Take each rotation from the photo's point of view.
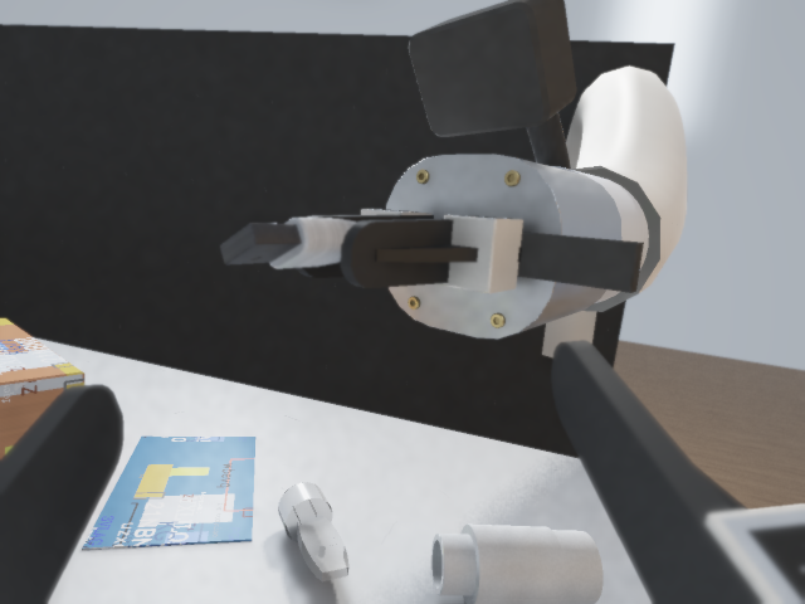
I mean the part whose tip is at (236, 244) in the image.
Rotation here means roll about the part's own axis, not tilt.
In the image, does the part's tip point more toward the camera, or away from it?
Toward
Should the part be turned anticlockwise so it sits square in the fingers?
No
